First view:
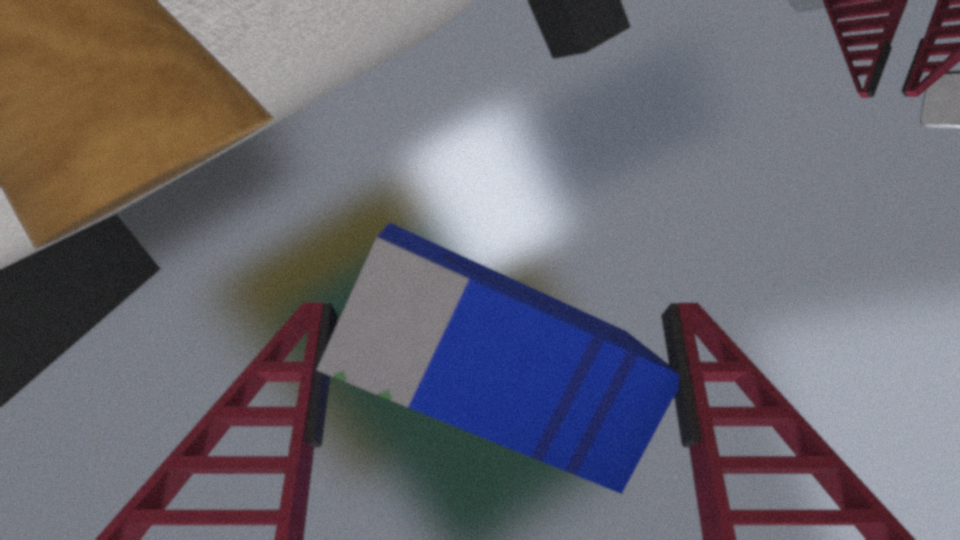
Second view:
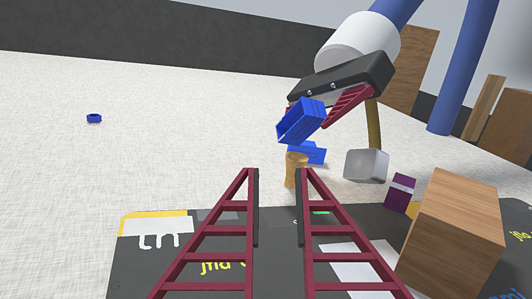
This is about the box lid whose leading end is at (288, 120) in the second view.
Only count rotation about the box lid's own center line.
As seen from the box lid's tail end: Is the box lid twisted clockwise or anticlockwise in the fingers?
Clockwise
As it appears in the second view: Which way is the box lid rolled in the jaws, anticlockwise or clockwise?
Anticlockwise
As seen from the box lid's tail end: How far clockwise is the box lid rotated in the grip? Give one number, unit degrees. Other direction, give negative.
25.5
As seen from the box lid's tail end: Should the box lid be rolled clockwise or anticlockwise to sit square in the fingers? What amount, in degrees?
25.5 degrees anticlockwise
